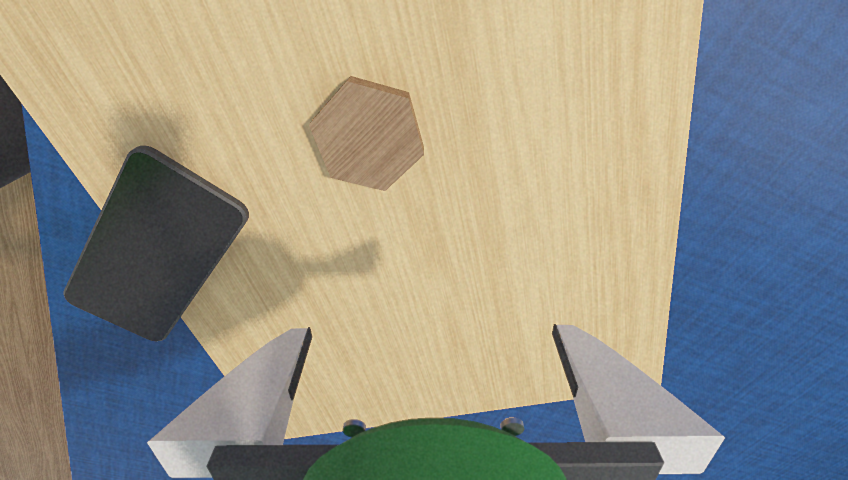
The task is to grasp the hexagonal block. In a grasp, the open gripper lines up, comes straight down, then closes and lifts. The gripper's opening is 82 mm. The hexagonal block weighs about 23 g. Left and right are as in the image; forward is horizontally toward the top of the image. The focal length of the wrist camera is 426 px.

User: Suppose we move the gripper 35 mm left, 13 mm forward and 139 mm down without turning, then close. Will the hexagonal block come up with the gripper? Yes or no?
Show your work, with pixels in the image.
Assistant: Open fingertips: (301, 146) and (438, 144)
Their height above the table: 6 mm
Way in: clear.
The fingers overlap it by 7 mm from their tips.
Width at the pads: 60 mm
Once gripped, the pads press on it about 15° from head-on.
Weight: about 23 g
Center of mass: (368, 136), 6 mm horizontally from the middle of where it's gripped
The pads can hold that.
Answer: Yes

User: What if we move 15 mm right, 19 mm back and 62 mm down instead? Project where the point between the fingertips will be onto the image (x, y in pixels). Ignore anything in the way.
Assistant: (461, 265)

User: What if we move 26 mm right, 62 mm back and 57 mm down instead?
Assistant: (478, 336)
